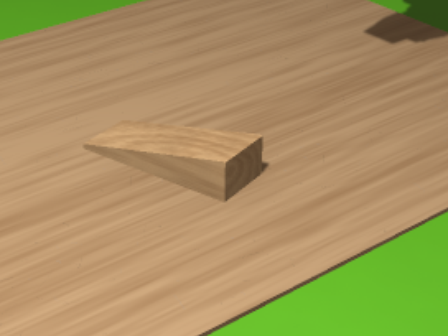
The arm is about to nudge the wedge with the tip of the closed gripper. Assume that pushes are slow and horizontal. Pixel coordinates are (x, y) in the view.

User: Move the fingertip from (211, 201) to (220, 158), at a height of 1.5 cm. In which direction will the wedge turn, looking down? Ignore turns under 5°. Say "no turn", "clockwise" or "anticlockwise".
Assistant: anticlockwise
